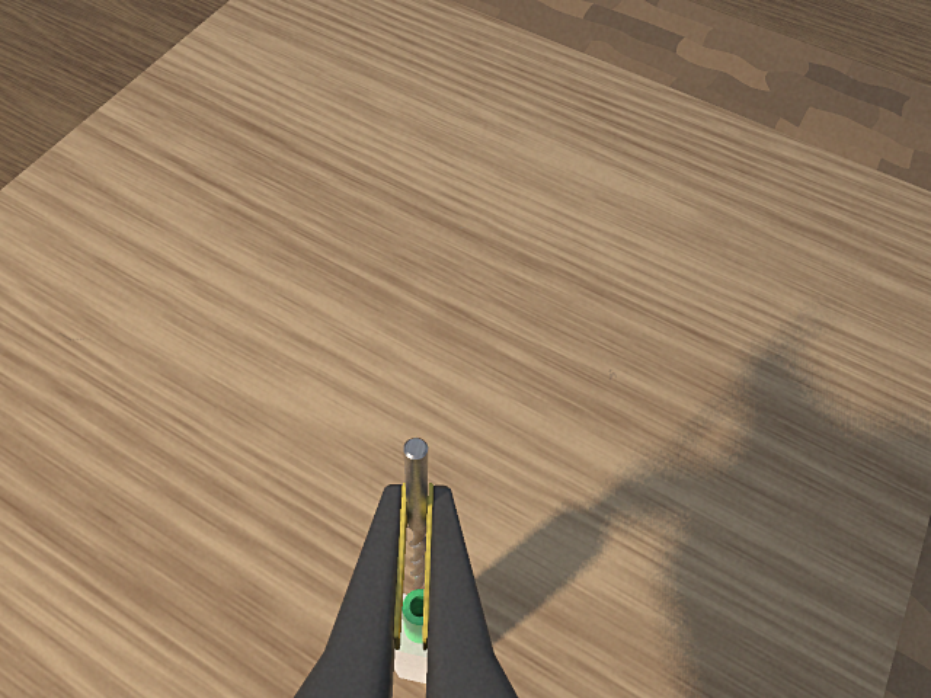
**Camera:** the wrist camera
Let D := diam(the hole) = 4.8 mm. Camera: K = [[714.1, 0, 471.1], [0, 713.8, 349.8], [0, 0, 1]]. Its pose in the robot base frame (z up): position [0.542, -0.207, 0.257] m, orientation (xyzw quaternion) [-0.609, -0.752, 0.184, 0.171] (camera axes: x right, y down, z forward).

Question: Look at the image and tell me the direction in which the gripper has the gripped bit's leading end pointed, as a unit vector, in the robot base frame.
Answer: [0.11, 0.00, -0.99]
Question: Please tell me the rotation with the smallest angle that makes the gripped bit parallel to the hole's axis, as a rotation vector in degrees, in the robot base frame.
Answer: [0, 0, 0]
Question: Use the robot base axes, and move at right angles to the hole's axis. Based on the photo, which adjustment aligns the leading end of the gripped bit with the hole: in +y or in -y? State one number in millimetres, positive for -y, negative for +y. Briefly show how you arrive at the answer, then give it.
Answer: Move right ≈ 0.1 mm, along [-0.26, 0.97, -0.03]
Move away from the camera ≈ 0.7 mm, along [-0.96, -0.26, -0.10]
y: 0.1 × 0.97 + 0.7 × -0.26 = -0.1 mm
Answer: 0.1
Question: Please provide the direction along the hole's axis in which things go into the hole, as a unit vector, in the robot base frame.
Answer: [0.11, 0.00, -0.99]
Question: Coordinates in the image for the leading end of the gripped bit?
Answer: (418, 583)
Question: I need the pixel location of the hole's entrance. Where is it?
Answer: (419, 606)
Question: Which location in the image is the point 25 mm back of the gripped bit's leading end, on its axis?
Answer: (417, 541)
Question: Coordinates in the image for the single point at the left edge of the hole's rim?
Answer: (409, 606)
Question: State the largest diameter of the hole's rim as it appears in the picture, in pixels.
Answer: 21
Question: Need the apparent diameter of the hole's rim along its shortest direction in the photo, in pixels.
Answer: 21
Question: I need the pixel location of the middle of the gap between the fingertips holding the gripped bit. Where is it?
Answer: (418, 492)
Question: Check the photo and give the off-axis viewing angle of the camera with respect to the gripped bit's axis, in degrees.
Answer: 17
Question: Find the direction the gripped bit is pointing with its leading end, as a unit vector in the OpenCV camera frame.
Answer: [-0.05, 0.57, 0.82]
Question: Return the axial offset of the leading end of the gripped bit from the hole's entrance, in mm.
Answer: 19.6
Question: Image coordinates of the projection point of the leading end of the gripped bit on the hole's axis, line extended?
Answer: (419, 580)
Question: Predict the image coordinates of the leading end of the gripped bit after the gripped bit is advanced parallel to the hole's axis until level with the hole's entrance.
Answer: (419, 609)
